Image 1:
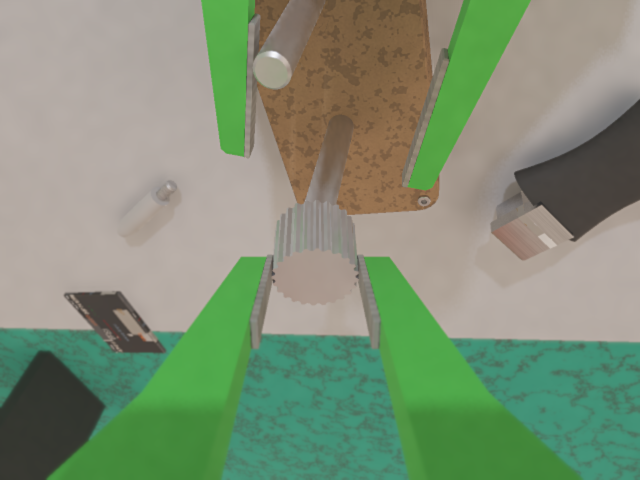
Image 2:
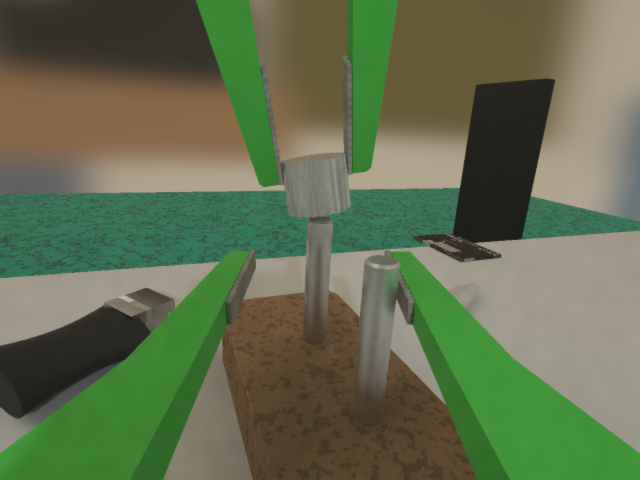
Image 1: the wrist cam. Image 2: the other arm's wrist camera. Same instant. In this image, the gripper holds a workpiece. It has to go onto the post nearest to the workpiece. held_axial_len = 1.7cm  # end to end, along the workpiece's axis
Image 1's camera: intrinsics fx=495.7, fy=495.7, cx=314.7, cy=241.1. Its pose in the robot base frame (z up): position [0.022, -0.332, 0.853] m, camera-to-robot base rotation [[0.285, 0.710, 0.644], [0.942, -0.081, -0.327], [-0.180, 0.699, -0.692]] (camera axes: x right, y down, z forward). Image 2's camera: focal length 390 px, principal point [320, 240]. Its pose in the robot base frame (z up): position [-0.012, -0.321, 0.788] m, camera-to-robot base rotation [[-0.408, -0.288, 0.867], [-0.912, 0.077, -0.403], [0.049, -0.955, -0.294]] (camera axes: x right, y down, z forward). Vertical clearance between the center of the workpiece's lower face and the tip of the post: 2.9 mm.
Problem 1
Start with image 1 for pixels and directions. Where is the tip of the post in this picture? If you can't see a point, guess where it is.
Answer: [316, 216]

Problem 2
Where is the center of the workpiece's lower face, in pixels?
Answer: [315, 230]

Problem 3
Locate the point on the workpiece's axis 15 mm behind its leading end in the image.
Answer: [315, 272]

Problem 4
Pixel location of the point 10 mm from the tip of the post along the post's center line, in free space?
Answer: [309, 242]

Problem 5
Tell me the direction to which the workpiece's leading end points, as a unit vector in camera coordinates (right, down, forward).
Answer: [0.00, -0.71, 0.71]

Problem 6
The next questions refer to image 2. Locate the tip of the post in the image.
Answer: [320, 218]

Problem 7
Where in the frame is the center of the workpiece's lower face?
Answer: [319, 208]

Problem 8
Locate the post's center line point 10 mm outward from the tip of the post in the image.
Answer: [321, 188]

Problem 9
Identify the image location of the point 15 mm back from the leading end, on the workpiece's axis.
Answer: [313, 163]

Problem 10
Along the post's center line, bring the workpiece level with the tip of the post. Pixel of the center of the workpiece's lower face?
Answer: [319, 216]

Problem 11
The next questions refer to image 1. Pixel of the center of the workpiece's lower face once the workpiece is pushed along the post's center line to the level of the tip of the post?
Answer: [317, 223]

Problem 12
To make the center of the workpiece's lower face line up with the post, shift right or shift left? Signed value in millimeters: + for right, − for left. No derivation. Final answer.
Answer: -0.5

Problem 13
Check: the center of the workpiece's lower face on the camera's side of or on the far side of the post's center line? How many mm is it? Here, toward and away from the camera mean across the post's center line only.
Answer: Far side, 2.3 mm

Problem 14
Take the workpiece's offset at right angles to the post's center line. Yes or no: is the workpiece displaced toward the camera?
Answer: No

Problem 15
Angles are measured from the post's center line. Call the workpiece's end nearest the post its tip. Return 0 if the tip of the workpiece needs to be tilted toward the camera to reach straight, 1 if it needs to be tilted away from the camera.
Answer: 0

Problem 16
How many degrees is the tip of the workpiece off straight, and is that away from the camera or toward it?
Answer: 2°, away from the camera

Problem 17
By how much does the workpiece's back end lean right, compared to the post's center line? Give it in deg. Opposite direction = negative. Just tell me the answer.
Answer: 10

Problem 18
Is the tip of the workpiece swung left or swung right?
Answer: It's swung left.
